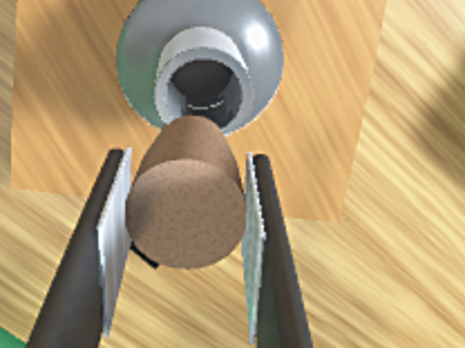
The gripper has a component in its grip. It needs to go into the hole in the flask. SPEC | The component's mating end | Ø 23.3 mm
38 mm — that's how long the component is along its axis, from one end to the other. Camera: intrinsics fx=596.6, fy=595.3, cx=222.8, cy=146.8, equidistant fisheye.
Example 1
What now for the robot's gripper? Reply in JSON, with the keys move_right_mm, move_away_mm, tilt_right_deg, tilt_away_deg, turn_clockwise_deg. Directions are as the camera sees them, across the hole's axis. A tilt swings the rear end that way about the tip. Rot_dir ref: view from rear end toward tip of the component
{"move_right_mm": 4.3, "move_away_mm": -5.5, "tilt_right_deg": 2, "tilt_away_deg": 0, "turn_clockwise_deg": 0}
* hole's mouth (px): (203, 96)
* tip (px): (191, 149)
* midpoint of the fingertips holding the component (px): (187, 196)
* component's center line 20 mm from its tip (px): (188, 181)
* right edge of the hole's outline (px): (242, 94)
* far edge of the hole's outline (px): (205, 133)
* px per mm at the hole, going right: 3.3
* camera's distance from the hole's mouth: 18.0 cm
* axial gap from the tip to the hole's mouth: 30.1 mm
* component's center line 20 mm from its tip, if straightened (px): (192, 181)
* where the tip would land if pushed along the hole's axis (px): (190, 114)
